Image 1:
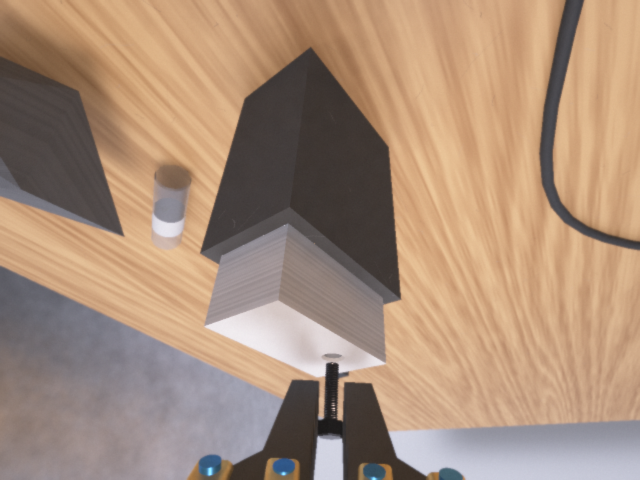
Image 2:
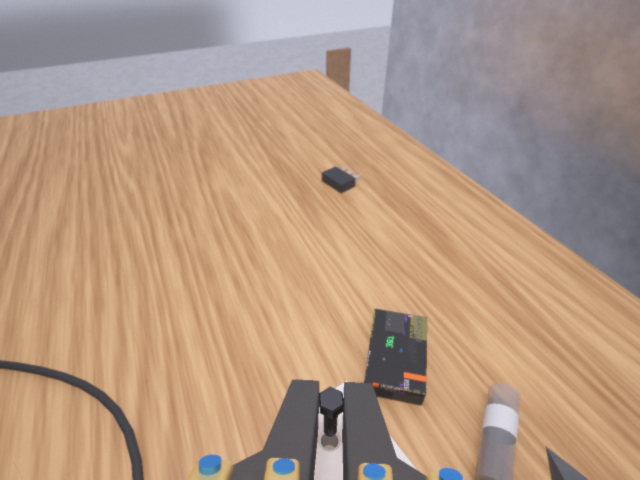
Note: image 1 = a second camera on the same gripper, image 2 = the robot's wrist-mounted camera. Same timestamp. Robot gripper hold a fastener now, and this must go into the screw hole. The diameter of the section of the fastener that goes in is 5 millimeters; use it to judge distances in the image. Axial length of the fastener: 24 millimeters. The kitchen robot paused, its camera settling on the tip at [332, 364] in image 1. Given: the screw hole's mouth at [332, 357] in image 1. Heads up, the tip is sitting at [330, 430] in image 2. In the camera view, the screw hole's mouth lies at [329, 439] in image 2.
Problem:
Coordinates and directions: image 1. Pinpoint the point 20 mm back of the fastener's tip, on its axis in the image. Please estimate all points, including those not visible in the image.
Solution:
[330, 424]

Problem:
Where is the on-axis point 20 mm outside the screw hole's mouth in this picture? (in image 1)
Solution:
[330, 418]

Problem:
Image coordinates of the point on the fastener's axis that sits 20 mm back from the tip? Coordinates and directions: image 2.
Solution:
[331, 404]

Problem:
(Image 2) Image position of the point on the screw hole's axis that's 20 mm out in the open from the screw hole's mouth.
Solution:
[330, 414]

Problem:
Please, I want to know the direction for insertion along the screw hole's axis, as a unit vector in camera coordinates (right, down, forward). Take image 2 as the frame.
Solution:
[0.00, 0.74, 0.67]

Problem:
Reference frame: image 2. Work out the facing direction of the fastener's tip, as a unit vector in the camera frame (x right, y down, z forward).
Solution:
[0.00, 0.74, 0.67]

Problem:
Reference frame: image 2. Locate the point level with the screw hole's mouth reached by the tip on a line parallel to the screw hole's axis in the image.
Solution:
[330, 431]

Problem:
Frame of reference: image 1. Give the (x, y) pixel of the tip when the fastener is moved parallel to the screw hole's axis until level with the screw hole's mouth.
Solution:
[332, 360]

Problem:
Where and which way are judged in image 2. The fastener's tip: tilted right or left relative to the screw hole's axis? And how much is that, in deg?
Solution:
0°

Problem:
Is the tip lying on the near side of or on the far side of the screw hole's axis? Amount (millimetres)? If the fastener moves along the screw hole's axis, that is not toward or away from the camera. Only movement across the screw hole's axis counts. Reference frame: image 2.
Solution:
Far side, 2.8 mm

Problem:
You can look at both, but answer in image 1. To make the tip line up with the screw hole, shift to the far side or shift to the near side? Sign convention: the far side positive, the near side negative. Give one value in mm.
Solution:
-2.8
